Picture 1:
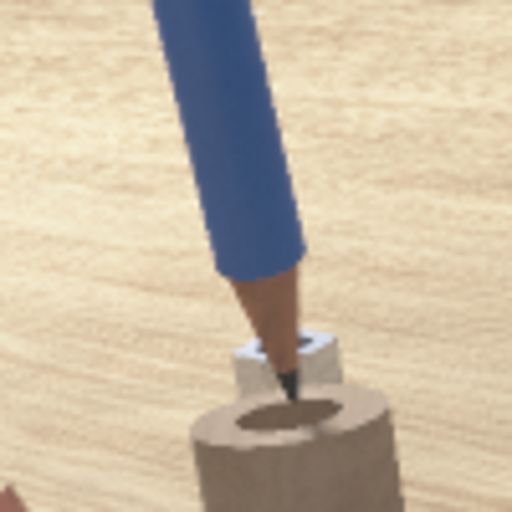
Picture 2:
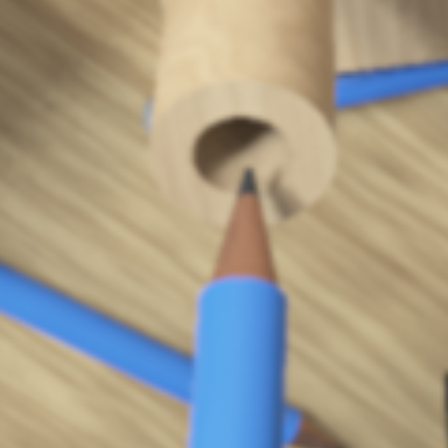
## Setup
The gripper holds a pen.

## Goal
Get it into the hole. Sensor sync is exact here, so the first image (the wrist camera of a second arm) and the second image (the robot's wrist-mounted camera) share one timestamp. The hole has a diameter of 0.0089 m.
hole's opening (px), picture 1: [289, 414]
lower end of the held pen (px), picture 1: [293, 400]
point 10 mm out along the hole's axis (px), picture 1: [270, 297]
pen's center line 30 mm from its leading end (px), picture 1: [217, 69]
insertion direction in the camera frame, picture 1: [0.17, 0.95, 0.25]
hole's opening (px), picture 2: [242, 156]
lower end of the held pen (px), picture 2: [249, 169]
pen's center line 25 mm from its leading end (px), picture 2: [237, 426]
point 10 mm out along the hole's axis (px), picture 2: [237, 231]
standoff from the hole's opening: 1.3 mm
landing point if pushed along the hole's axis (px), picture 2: [249, 160]
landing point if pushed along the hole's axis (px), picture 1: [296, 415]
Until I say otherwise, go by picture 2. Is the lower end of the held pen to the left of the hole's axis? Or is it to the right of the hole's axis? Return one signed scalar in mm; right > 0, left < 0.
+0.7
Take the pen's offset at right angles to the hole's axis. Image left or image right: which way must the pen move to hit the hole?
Image left
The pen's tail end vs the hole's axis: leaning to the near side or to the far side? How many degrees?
far side, 15.1 deg
